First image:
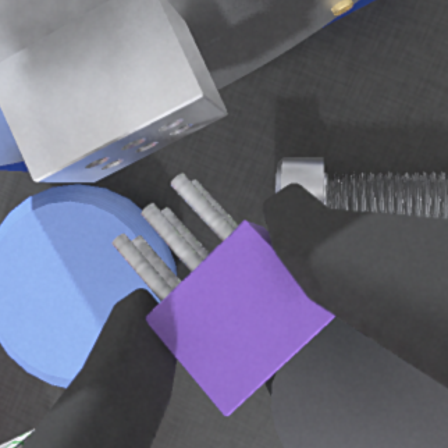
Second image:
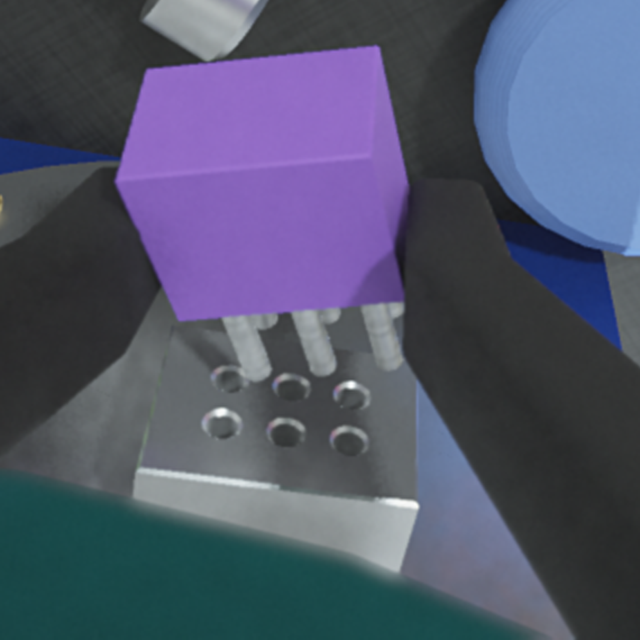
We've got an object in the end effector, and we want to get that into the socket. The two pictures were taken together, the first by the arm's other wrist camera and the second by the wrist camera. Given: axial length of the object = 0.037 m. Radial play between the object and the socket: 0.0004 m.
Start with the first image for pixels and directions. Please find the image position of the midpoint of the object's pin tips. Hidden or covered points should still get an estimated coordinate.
x=155, y=211

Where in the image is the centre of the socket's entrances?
x=140, y=145

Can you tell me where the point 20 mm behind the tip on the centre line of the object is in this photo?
x=223, y=287

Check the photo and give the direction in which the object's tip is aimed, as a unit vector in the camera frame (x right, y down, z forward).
[-0.66, -0.71, 0.25]

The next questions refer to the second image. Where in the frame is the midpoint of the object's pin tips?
x=325, y=339

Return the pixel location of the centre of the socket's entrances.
x=289, y=409

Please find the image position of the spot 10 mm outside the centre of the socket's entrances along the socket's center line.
x=300, y=353

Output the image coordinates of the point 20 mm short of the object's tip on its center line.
x=289, y=226

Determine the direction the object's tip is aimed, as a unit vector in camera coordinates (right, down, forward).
[0.12, 0.69, 0.72]

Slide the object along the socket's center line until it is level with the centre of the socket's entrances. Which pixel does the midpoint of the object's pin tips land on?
x=310, y=412

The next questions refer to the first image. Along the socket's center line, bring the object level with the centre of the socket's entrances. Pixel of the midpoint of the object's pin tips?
x=128, y=151

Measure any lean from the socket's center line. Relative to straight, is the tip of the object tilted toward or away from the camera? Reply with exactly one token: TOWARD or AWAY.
AWAY

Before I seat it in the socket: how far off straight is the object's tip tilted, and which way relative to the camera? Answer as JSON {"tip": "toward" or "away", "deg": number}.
{"tip": "away", "deg": 14}

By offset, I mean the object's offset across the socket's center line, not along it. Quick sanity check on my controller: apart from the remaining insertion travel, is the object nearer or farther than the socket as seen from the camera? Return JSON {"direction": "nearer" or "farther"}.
{"direction": "farther"}

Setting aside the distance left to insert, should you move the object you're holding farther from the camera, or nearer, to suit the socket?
Nearer

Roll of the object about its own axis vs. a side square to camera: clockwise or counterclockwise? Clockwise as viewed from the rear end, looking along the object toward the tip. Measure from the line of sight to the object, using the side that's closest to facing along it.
counterclockwise

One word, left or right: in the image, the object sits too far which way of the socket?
left

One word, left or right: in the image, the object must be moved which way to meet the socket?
right

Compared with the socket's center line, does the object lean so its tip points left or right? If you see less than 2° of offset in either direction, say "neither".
left

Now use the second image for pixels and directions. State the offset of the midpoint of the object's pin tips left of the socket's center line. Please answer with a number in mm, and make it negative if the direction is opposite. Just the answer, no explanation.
-2.7
